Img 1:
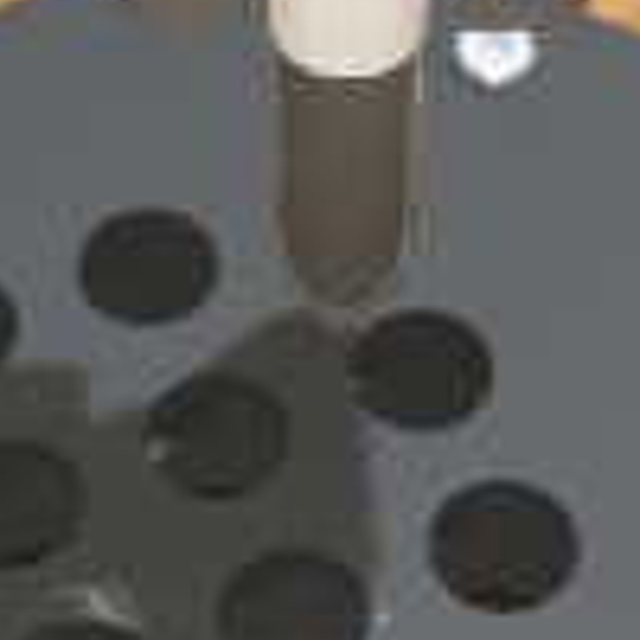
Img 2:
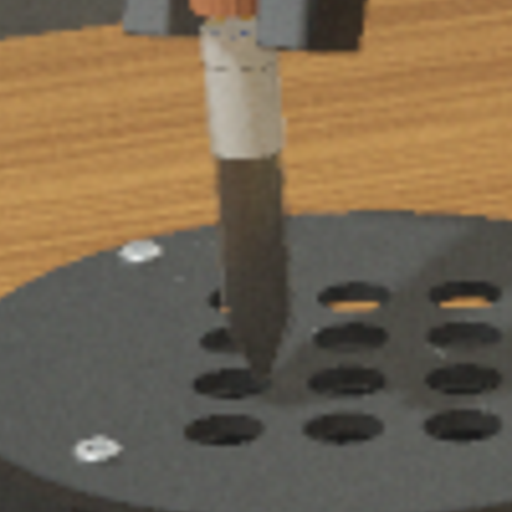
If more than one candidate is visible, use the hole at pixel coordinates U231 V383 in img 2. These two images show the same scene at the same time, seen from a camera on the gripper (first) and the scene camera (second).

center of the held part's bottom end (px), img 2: [263, 379]
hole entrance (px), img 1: [420, 369]
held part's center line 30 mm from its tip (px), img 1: [347, 46]
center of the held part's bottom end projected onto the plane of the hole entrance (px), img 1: [339, 339]
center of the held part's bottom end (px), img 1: [339, 320]
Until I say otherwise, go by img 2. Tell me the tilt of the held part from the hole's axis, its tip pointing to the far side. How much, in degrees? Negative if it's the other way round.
1
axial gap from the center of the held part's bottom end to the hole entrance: 2 mm
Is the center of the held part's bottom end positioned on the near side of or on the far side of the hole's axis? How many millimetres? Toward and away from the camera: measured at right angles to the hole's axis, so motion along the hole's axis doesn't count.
near side, 5 mm
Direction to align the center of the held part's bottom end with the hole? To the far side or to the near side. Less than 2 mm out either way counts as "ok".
far side
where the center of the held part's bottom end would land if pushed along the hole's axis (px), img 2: [263, 396]
